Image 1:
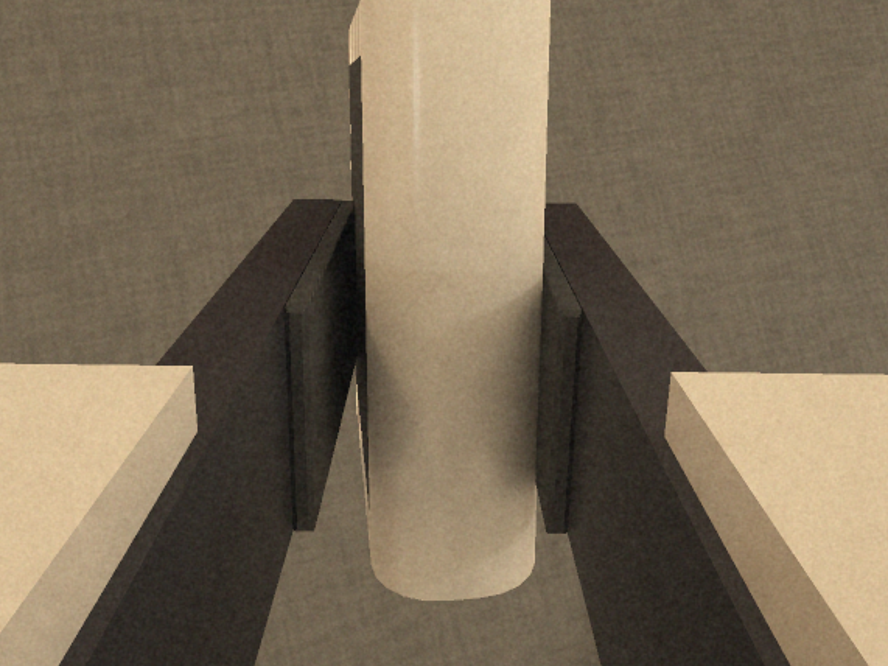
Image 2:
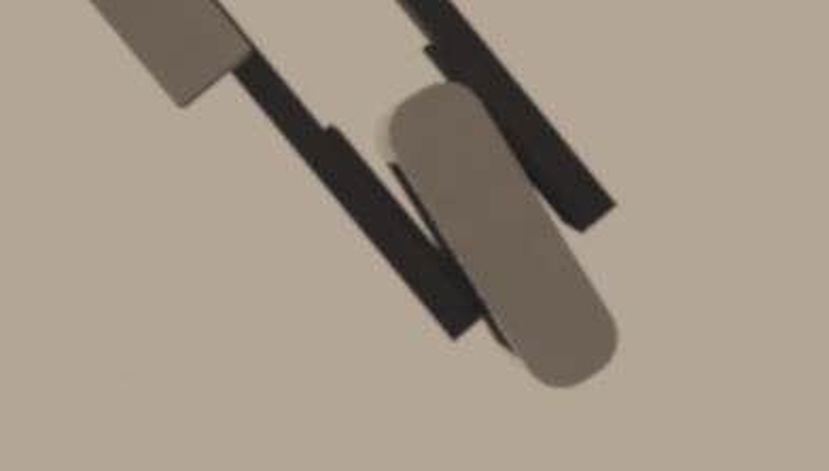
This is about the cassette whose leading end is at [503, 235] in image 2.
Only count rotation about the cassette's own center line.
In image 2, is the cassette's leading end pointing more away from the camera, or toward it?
toward

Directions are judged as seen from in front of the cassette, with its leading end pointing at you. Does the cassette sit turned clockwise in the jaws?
yes

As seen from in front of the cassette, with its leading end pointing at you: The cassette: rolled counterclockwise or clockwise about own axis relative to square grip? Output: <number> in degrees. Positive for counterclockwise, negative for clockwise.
-7.8
